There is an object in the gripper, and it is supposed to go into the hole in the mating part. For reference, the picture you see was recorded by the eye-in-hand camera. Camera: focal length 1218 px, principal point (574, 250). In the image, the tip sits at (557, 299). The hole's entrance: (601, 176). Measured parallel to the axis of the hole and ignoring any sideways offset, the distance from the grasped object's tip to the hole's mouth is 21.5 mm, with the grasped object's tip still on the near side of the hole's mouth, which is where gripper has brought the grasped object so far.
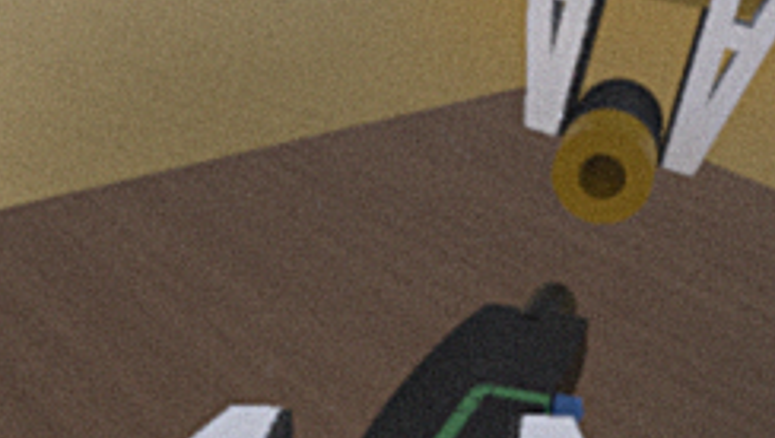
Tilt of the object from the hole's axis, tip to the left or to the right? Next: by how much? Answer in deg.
Right, 9.1 degrees
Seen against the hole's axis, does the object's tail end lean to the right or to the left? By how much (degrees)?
Left, 9.1 degrees
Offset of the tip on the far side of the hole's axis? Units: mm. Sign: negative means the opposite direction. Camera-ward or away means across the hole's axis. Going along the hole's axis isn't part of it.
+9
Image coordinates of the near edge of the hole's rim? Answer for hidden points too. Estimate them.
(608, 155)
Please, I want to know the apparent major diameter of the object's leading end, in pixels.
37 px
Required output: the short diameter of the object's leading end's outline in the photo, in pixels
32 px
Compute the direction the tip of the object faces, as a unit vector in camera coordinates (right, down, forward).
[0.28, -0.37, 0.88]
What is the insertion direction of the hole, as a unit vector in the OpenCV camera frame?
[0.12, -0.39, 0.91]
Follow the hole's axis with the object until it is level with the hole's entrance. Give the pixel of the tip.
(579, 231)
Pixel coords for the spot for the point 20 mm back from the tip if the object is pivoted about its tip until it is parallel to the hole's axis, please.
(531, 381)
